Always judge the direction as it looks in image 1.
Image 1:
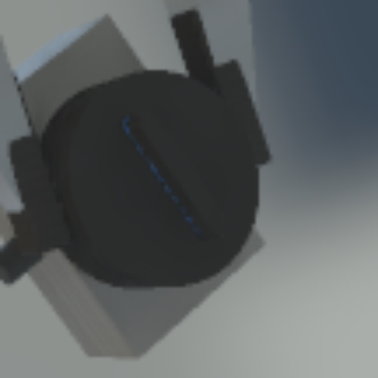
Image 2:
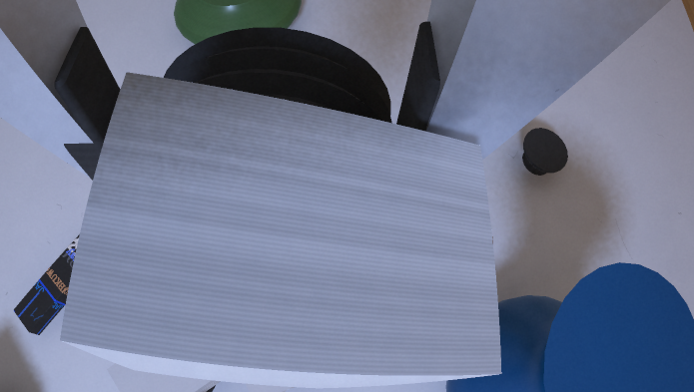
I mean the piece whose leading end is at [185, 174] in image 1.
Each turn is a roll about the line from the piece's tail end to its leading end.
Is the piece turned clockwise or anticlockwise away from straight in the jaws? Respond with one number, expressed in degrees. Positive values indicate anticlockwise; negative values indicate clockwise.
17.1
